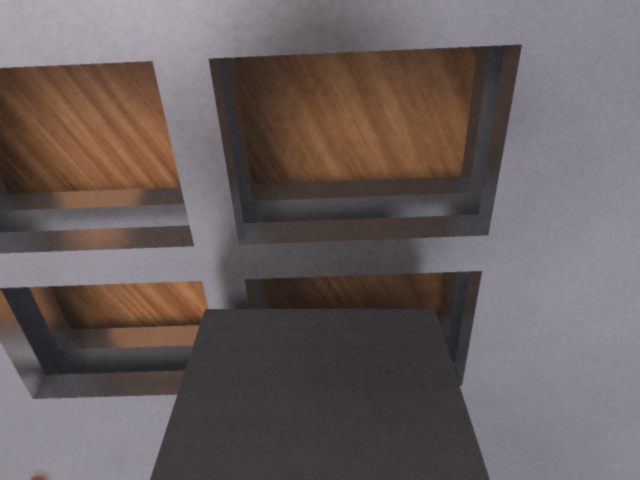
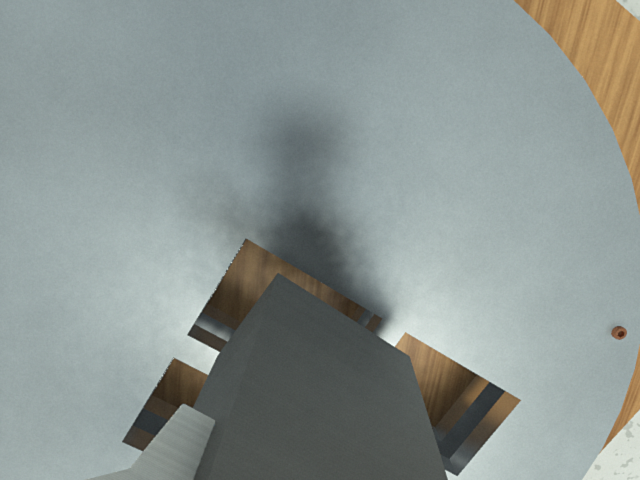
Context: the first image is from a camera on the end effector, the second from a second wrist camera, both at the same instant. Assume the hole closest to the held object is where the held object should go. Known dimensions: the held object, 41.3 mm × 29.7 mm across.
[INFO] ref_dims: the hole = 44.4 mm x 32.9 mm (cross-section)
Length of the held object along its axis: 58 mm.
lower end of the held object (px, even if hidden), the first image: (319, 367)
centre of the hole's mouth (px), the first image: (362, 337)
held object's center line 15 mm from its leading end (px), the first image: (319, 428)
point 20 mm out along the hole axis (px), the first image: (370, 421)
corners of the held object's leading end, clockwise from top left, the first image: (213, 310), (426, 310), (413, 417), (226, 417)
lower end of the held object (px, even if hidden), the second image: (313, 353)
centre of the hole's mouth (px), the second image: (285, 326)
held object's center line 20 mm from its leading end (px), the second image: (308, 410)
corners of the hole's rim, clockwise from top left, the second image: (245, 238), (382, 318), (320, 405), (186, 335)
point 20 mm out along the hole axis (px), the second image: (280, 367)
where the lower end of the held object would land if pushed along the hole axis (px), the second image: (312, 339)
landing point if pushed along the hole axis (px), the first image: (319, 340)

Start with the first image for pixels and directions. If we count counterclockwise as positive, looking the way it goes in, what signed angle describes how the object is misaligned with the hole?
-2°

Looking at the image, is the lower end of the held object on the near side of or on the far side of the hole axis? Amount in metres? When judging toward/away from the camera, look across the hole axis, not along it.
far side, 0.0004 m

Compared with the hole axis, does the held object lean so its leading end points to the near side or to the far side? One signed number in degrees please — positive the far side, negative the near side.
7

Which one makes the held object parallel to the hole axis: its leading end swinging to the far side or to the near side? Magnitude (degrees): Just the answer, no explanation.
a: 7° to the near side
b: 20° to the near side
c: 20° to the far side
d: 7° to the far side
a

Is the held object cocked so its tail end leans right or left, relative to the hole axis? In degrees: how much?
0°

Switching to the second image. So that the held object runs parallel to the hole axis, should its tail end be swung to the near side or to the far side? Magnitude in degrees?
near side, 6°

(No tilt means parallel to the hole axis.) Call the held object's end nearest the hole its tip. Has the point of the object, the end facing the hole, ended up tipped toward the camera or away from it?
Toward the camera
